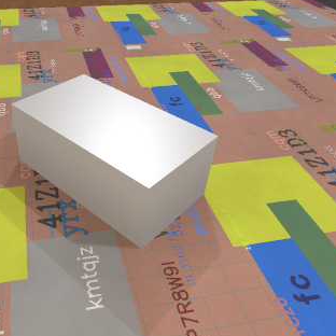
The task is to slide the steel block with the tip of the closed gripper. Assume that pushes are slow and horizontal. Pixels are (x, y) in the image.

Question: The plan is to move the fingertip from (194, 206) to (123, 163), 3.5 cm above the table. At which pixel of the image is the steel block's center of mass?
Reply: (108, 149)

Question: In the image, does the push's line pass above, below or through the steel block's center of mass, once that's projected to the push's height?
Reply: Below it

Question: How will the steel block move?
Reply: It slides, and turns clockwise by about 10° (seen from above).
